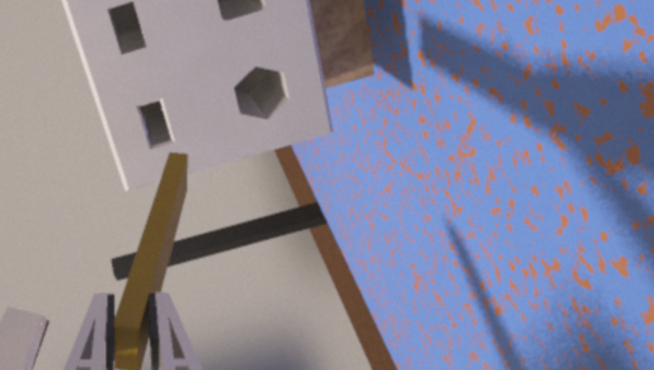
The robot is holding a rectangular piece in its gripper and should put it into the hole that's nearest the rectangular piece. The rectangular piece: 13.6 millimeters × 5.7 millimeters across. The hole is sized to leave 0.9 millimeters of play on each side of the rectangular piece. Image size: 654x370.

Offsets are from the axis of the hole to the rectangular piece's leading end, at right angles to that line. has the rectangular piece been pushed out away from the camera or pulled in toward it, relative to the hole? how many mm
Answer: pushed out away from the camera, 6.3 mm
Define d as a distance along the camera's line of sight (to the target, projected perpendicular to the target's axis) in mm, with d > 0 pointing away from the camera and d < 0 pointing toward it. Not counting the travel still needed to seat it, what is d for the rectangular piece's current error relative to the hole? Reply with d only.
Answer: 6.3
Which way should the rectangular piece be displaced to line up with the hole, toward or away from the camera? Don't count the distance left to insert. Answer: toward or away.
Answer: toward
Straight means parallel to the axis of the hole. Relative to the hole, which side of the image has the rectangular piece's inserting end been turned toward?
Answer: Right
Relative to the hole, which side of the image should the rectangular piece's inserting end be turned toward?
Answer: Left
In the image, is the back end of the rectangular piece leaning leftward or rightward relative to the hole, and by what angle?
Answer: Leftward, 17°
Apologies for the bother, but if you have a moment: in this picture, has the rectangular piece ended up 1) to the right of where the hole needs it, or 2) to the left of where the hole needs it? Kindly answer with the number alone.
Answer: 1
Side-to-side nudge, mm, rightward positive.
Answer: -3.1 mm
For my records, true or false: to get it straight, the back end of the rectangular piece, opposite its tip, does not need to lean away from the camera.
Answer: True
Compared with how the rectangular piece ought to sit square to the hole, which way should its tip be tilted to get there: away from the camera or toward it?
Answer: Away from the camera
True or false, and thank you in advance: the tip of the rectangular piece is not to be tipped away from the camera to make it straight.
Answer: False
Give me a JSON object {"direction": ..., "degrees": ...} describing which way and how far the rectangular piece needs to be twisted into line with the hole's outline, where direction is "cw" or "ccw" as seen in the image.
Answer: {"direction": "ccw", "degrees": 16}
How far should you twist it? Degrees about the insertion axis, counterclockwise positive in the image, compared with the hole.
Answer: +16
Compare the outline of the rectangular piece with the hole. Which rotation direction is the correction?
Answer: Counterclockwise
